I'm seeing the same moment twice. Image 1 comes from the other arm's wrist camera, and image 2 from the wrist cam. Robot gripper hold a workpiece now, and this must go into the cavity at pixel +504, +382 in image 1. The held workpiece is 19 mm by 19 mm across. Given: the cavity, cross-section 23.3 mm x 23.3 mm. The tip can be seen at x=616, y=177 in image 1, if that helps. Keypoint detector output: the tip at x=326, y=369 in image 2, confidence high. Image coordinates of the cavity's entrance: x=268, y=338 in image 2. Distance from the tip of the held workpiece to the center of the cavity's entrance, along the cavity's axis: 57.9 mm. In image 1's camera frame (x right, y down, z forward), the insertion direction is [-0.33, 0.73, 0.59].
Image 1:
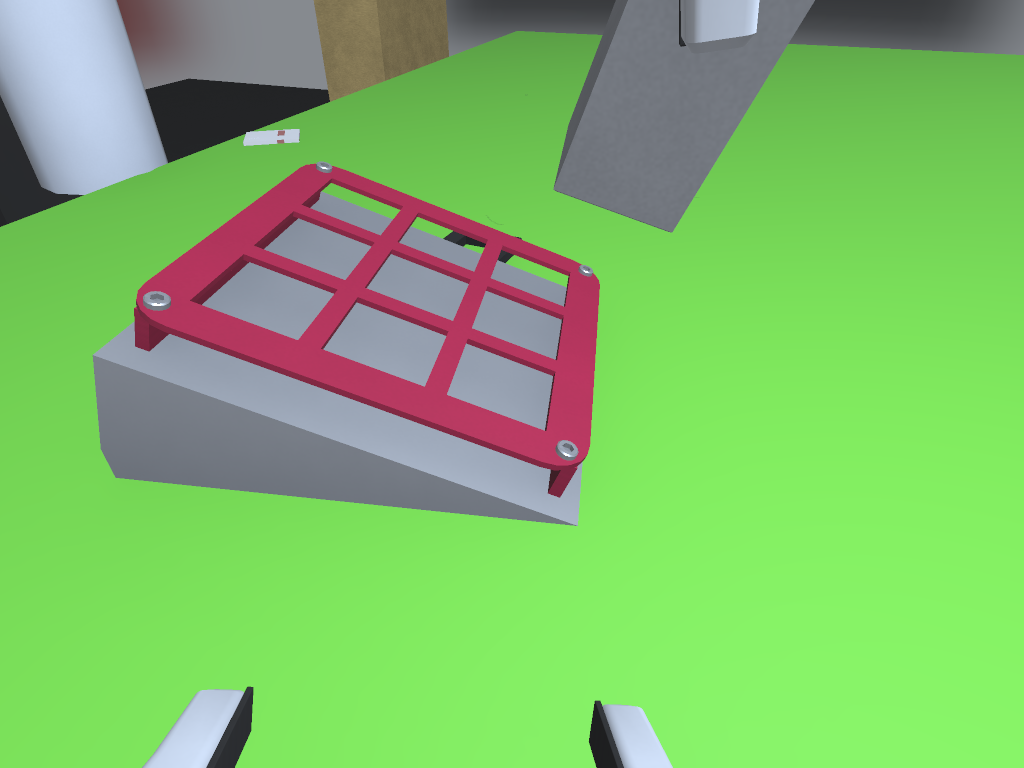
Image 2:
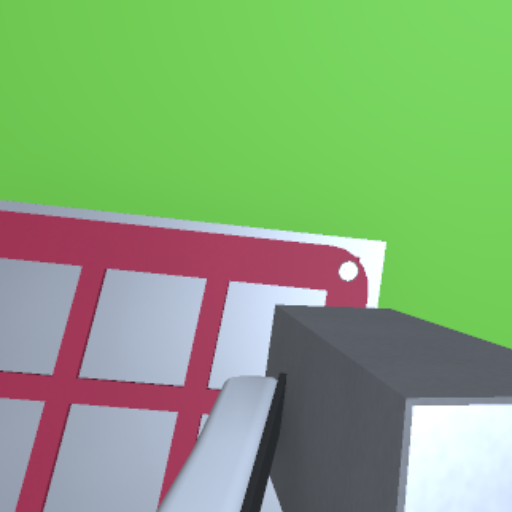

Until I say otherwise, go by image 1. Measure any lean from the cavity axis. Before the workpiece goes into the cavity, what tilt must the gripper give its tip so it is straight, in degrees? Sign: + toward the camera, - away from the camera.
+14°

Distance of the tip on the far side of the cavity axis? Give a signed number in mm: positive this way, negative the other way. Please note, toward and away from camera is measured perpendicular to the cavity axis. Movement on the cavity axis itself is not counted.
-17

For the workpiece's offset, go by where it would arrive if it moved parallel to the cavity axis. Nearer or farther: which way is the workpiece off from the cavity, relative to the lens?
Nearer

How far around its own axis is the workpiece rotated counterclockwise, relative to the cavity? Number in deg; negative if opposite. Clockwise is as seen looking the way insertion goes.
3
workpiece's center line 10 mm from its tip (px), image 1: x=644, y=121
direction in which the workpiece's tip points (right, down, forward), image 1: [-0.28, 0.57, 0.77]
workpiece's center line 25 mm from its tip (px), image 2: x=362, y=402
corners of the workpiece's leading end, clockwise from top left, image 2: x=274, y=304, x=390, y=308, x=378, y=434, x=256, y=438
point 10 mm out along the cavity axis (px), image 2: x=262, y=342
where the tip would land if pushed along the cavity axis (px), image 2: x=342, y=337
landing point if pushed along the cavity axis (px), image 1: x=500, y=431
